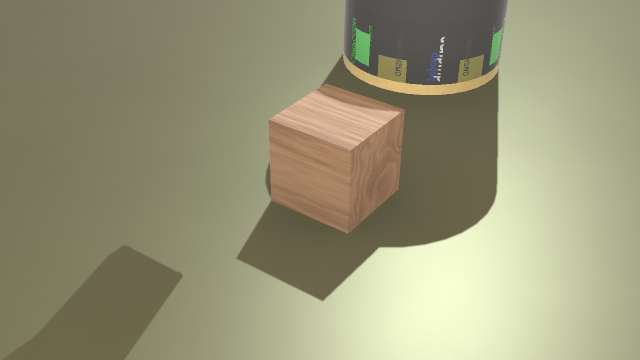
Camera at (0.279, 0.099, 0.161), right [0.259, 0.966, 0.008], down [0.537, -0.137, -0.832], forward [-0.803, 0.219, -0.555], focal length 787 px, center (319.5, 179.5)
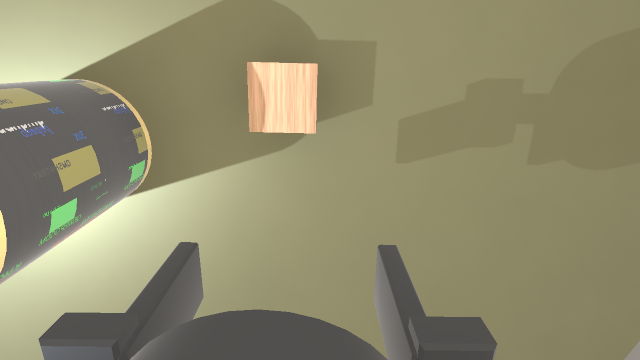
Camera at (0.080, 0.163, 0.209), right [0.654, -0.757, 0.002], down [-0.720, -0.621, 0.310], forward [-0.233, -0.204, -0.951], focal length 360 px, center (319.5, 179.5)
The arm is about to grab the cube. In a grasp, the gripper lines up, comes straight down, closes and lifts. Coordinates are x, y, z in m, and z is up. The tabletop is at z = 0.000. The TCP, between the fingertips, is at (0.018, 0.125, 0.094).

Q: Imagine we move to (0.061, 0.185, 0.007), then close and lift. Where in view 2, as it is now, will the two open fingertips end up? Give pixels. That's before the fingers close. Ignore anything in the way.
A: (204, 62) and (322, 64)

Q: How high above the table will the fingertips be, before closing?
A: 0.007 m

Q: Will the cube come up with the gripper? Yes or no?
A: Yes
